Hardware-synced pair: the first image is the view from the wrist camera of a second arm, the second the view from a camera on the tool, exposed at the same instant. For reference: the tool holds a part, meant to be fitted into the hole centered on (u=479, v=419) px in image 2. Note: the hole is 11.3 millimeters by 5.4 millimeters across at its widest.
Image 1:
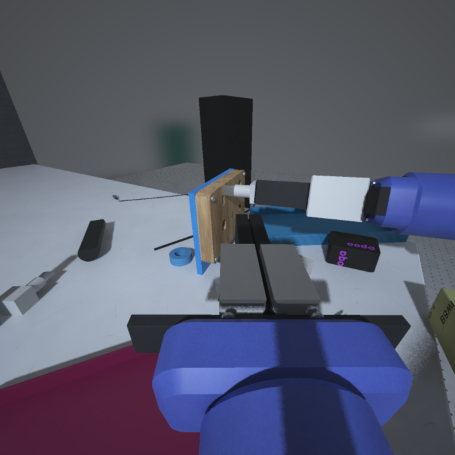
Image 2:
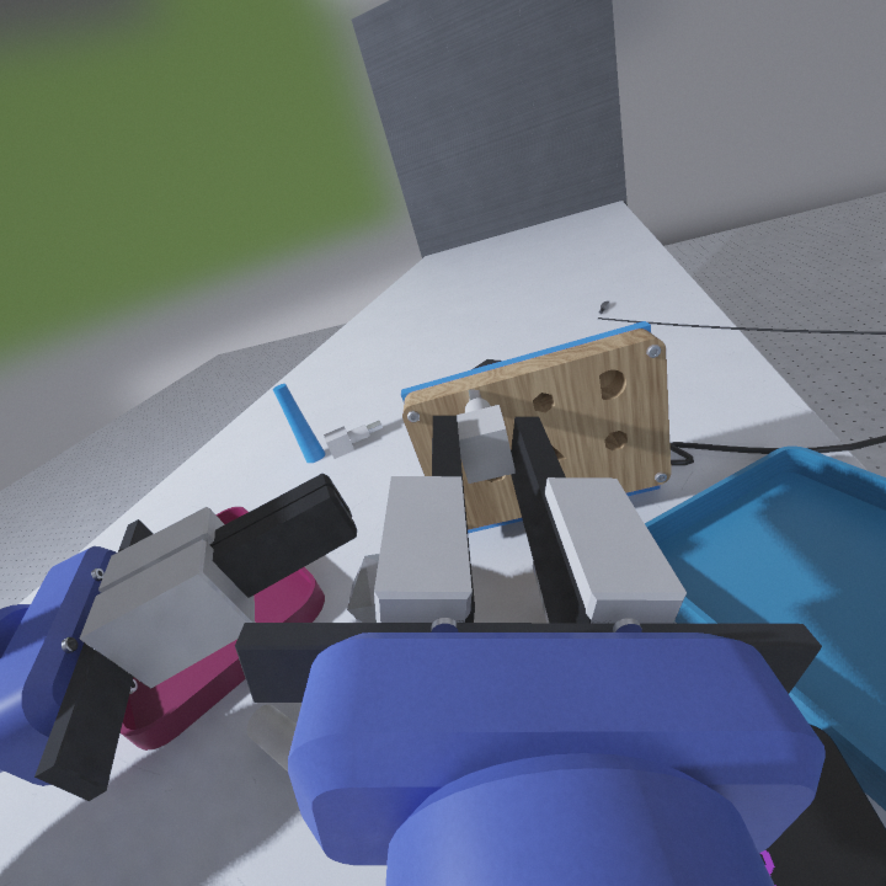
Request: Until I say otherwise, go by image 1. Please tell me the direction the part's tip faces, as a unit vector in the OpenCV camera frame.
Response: [-0.94, -0.12, 0.32]
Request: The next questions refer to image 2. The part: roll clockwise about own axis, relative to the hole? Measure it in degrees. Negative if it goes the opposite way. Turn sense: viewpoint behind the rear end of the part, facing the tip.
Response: 1
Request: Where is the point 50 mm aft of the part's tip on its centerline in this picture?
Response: [486, 456]
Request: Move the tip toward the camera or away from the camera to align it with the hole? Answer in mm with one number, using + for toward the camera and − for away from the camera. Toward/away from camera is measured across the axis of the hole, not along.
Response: -11.1
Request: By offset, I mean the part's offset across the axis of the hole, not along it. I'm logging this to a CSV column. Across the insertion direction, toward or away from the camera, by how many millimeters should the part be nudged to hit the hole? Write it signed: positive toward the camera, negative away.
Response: -11.1
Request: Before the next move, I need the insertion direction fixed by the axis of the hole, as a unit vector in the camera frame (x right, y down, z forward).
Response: [-0.02, -0.50, 0.86]
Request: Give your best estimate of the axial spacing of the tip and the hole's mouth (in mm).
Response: 0.2 mm
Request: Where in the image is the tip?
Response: [476, 398]
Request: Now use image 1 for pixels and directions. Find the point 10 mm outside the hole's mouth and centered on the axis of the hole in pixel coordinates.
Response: [232, 200]
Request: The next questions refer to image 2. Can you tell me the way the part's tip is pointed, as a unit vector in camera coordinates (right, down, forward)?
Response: [-0.01, -0.50, 0.87]
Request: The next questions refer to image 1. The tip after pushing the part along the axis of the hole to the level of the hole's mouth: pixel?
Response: [223, 189]
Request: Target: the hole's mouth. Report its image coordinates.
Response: [223, 200]
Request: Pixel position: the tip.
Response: [223, 189]
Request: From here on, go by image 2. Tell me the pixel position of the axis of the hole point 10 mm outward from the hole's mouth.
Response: [481, 430]
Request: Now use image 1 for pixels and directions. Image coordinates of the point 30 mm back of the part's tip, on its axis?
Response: [250, 191]
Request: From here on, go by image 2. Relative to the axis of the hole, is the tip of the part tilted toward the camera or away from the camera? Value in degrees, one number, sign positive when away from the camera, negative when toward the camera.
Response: 1
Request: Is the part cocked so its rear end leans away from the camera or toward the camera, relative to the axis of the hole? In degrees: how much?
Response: Toward, 1 degree
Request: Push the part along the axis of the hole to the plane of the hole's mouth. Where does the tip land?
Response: [476, 398]
